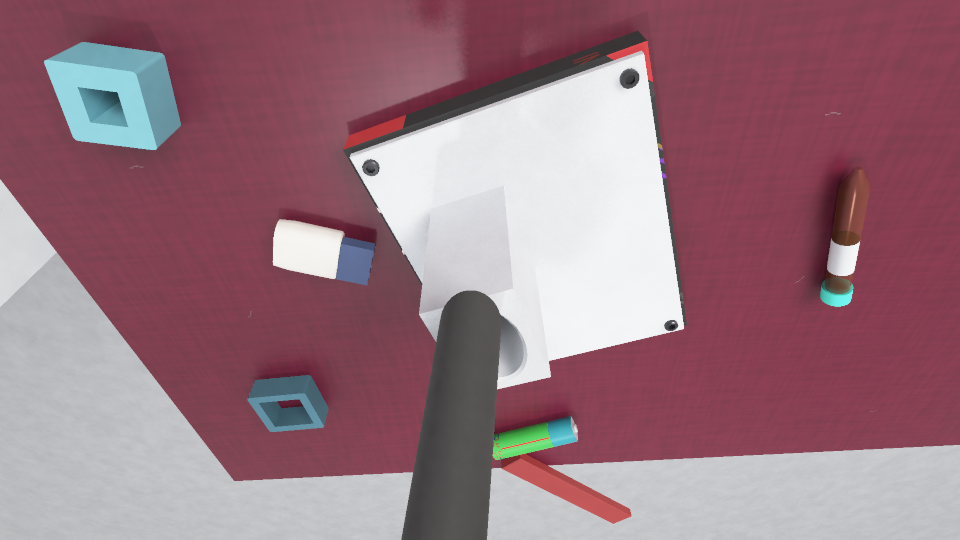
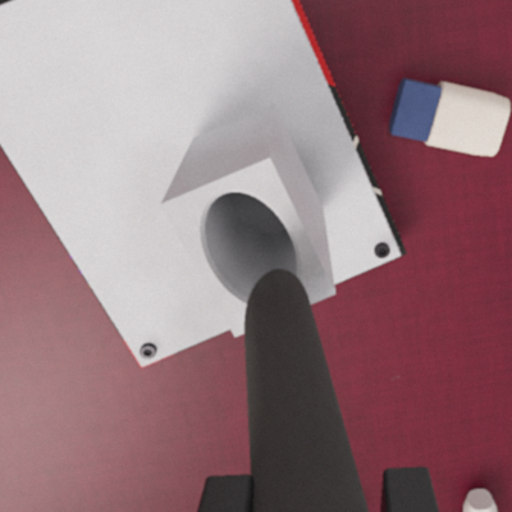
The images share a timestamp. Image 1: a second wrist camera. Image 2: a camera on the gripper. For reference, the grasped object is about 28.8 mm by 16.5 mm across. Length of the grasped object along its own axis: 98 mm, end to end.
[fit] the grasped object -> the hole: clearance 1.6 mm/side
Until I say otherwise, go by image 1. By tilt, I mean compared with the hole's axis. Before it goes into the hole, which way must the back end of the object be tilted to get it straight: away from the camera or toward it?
The back end must be tilted 5° toward the camera.
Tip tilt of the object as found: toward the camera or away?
As found, the tip is tilted 5° toward the camera.
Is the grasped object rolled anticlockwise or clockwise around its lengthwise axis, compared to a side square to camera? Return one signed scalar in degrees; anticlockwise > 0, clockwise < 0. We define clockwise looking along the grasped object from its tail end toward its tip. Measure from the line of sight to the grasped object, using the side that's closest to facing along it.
1
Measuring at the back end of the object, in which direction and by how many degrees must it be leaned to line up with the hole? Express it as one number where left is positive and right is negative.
-5°
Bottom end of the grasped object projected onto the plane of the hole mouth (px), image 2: (278, 308)
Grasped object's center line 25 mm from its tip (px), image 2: (287, 382)
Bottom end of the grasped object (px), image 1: (470, 326)
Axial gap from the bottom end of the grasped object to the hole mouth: 7 mm
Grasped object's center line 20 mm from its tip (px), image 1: (462, 391)
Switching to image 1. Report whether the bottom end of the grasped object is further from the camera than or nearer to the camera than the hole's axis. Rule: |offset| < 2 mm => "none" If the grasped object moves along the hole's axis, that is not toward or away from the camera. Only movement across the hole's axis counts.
Nearer
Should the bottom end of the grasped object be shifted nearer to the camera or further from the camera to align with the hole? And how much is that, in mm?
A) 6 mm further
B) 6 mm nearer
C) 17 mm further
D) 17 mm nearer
C
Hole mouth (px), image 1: (489, 347)
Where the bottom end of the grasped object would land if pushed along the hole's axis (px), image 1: (470, 307)
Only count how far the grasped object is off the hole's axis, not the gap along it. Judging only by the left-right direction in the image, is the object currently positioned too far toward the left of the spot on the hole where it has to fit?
Yes
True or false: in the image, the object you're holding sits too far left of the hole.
True
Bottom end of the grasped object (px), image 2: (278, 324)
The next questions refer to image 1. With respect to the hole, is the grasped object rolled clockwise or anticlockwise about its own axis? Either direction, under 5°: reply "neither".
Clockwise
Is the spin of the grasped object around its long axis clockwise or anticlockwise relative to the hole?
Clockwise
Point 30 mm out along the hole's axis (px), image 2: (243, 320)
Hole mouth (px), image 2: (251, 250)
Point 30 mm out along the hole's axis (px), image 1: (491, 436)
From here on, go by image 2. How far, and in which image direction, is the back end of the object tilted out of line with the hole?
5° to the right
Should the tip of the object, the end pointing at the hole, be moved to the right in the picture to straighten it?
Yes
